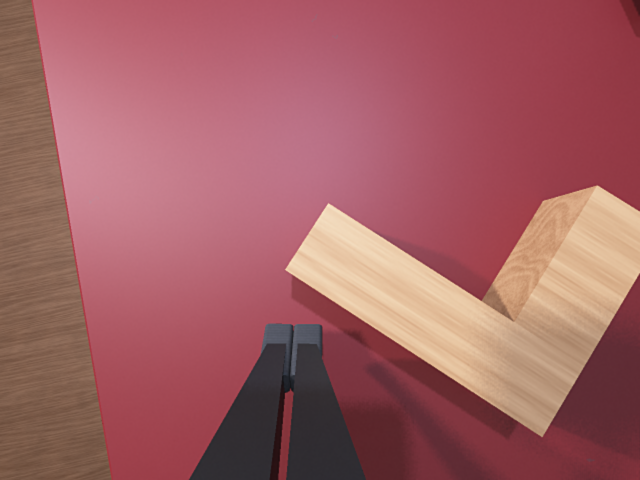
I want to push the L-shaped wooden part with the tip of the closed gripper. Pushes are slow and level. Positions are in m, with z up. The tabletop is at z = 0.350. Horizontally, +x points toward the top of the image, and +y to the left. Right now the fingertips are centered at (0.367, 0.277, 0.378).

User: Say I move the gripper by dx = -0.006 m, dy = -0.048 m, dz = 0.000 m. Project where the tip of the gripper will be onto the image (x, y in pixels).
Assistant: (422, 347)

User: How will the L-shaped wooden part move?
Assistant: It slides along with almost no turn.
